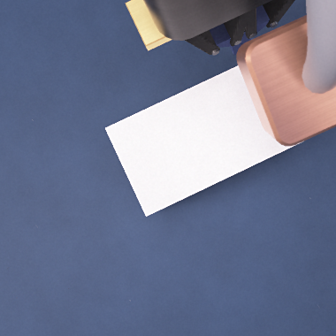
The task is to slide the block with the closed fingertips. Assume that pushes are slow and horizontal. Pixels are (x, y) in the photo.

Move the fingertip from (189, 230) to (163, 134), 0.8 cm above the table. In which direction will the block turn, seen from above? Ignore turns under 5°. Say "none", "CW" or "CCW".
CW
